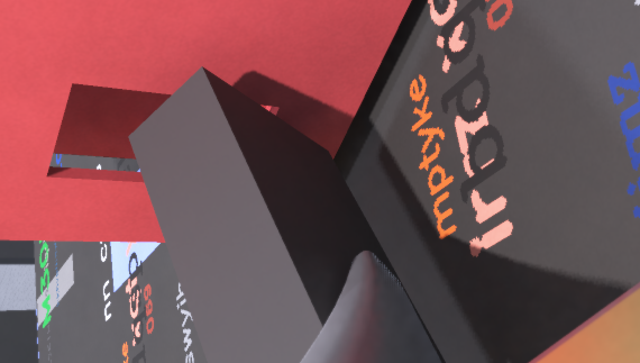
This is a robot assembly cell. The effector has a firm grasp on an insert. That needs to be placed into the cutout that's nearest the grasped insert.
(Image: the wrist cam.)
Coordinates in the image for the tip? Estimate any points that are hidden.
(233, 140)

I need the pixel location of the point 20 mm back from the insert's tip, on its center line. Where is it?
(265, 210)

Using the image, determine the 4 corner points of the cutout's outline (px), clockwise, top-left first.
(72, 83), (279, 107), (244, 187), (46, 177)

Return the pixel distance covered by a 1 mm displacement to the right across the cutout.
5.3

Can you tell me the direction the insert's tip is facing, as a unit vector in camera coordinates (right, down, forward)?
[-0.45, -0.66, 0.60]

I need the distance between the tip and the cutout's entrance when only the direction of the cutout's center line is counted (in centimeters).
0.69

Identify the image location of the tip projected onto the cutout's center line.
(174, 164)

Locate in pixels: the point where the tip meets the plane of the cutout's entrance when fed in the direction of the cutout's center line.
(224, 117)

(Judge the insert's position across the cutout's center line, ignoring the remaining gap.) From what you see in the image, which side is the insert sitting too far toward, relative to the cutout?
The right

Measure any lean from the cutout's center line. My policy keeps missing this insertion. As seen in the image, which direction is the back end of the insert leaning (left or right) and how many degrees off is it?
Right, 2 degrees

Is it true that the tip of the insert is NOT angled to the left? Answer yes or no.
no

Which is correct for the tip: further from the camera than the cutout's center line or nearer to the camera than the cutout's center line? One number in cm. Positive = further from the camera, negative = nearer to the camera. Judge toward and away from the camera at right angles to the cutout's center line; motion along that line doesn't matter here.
-0.13

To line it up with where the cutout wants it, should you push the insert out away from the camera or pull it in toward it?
Push out

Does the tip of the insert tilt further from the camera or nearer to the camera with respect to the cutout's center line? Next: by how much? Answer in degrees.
1° further

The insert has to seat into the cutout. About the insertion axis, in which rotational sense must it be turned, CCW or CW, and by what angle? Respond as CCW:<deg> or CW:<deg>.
CCW:28

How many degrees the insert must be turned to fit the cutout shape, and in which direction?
28° counterclockwise

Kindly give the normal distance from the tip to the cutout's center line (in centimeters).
1.19

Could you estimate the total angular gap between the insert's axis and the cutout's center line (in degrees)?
2
